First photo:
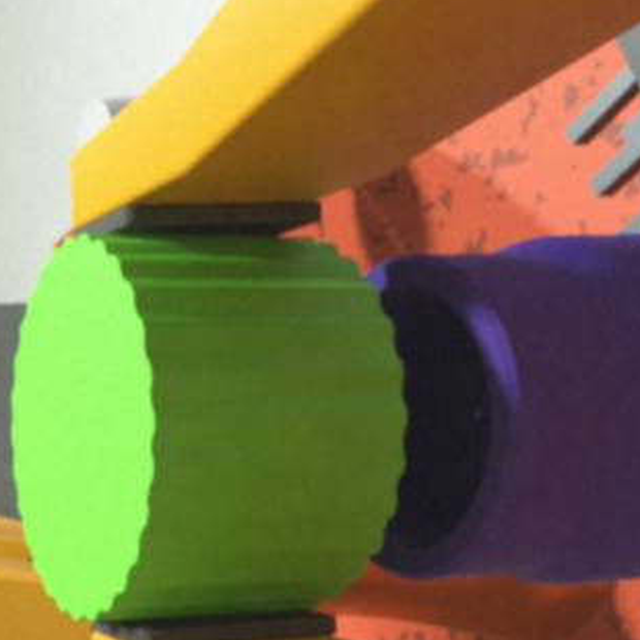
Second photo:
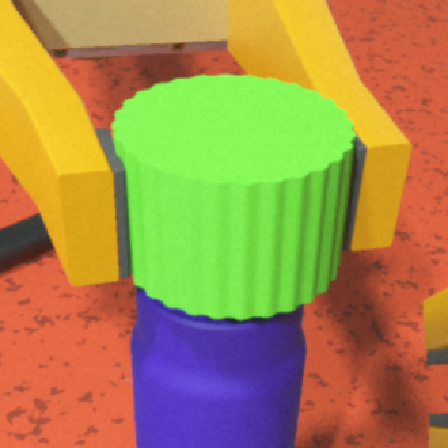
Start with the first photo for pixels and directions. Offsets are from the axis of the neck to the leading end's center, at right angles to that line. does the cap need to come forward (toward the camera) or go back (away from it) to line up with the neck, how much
forward, 6.7 mm

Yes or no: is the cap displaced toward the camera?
No

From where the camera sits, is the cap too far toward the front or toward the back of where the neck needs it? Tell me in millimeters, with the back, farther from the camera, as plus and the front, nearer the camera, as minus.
+6.7 mm
